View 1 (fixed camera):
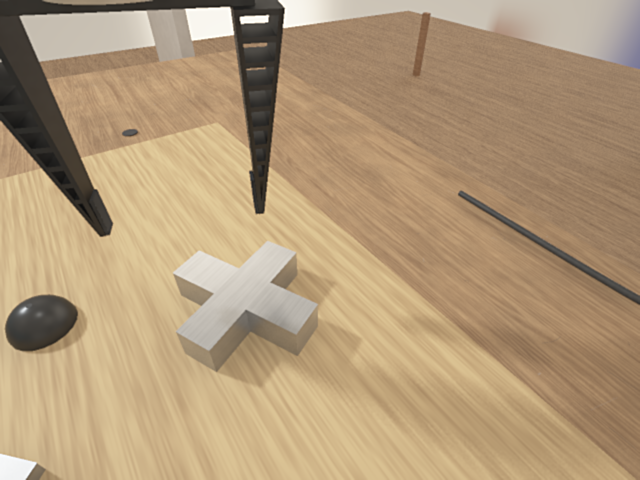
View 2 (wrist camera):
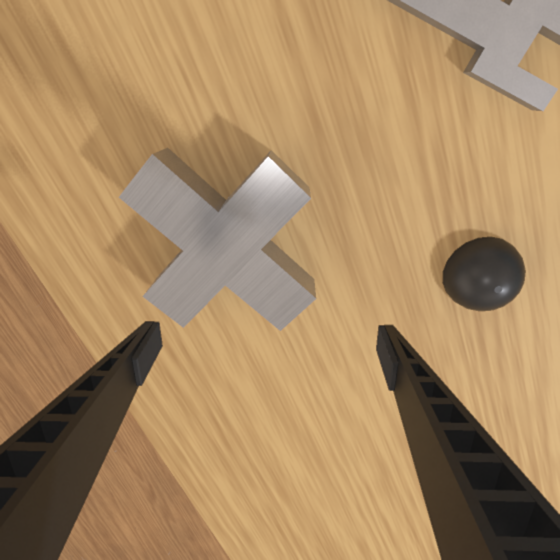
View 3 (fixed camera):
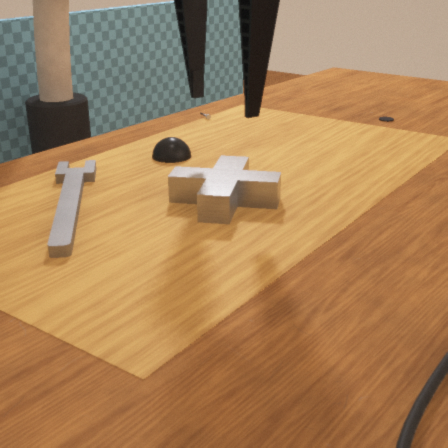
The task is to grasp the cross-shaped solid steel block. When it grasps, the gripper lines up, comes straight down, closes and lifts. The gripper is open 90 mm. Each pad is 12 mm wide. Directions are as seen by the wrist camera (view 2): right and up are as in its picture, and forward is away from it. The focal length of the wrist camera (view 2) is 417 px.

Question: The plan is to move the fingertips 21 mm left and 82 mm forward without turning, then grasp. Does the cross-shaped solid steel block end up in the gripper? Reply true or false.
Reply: false
